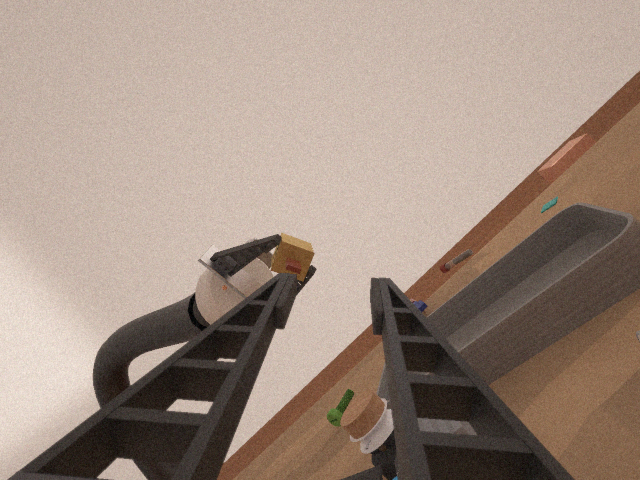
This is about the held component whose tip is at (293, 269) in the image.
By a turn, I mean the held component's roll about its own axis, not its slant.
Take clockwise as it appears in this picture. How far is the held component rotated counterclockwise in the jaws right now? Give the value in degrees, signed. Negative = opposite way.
22.6
